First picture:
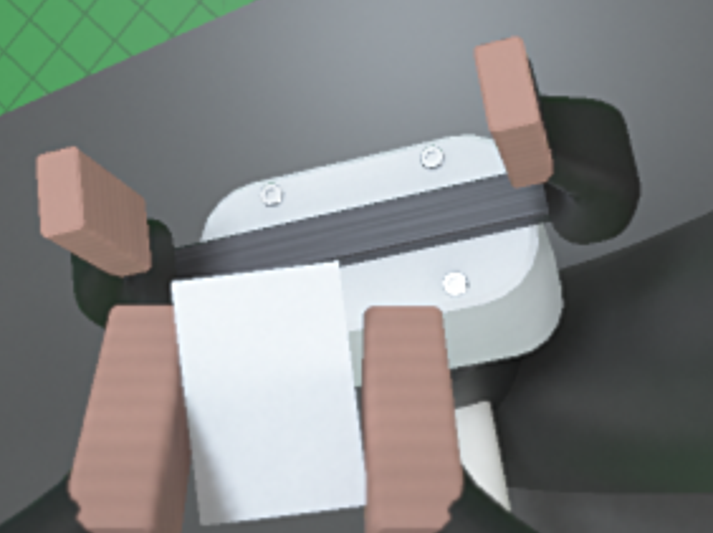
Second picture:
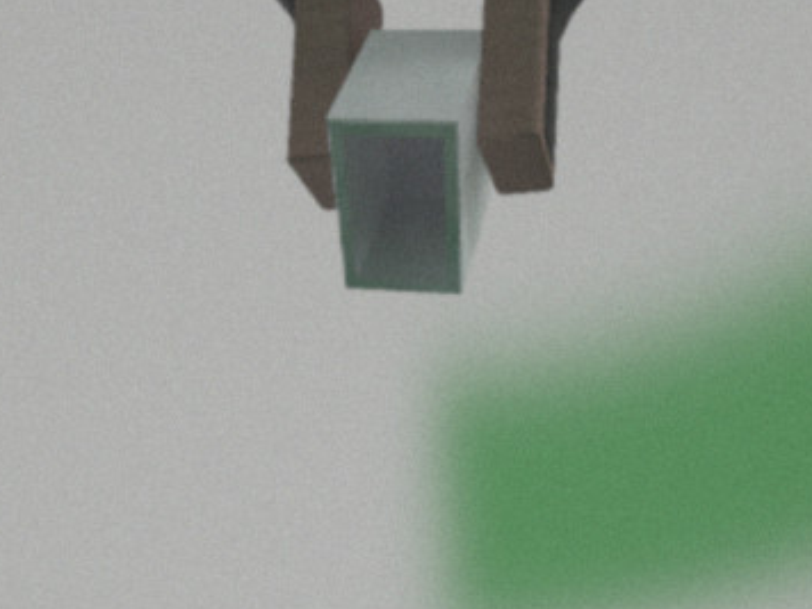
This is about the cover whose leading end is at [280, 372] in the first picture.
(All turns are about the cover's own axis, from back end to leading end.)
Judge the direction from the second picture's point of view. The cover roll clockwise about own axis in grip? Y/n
yes

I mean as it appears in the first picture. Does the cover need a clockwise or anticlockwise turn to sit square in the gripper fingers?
clockwise
